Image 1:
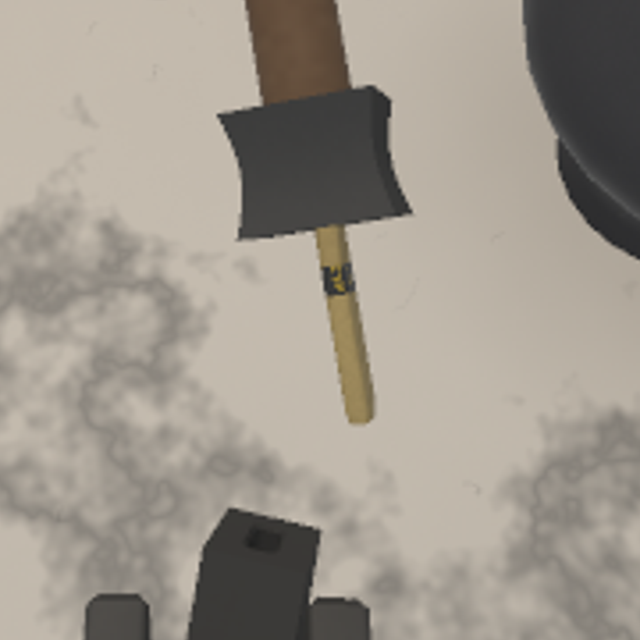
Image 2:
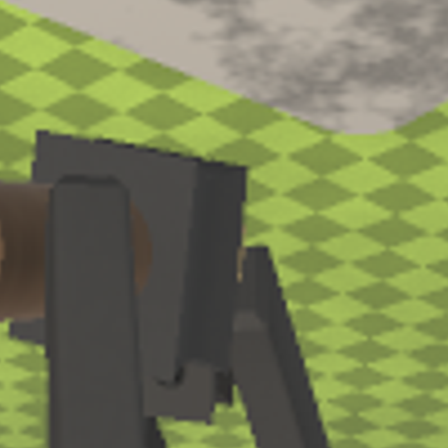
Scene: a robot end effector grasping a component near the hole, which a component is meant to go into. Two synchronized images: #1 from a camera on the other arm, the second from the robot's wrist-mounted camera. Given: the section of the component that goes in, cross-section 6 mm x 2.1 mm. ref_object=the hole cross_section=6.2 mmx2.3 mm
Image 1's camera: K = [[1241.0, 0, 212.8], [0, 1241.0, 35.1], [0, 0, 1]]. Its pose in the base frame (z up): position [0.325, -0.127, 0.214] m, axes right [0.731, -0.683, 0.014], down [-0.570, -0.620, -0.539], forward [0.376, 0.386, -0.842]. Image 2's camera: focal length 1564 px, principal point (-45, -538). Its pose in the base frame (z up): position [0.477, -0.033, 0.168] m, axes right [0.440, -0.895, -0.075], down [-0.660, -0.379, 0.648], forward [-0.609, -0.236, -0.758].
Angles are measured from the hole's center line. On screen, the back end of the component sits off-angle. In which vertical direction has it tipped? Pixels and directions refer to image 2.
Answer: Up
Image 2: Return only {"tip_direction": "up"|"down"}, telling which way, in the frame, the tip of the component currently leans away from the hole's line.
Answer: {"tip_direction": "down"}
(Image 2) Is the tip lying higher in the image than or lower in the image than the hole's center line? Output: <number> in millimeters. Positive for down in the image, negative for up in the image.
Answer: -8.9
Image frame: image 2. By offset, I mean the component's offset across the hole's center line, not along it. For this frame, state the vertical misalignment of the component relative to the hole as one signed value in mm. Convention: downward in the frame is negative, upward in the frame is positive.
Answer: +8.9 mm
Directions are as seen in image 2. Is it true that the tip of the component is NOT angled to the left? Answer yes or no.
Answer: yes
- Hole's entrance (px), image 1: (265, 538)
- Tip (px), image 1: (363, 420)
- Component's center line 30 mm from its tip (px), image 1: (304, 83)
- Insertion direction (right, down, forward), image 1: [-0.18, 0.98, -0.08]
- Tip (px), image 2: (234, 249)
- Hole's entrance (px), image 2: (170, 345)
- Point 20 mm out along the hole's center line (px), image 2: (157, 381)
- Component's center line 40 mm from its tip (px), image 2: (26, 249)
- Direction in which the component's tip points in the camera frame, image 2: [0.50, 0.39, 0.77]
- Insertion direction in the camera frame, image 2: [0.18, 0.37, 0.91]
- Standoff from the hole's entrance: 8.8 mm
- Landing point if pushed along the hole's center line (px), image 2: (236, 240)
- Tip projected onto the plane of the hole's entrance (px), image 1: (345, 522)
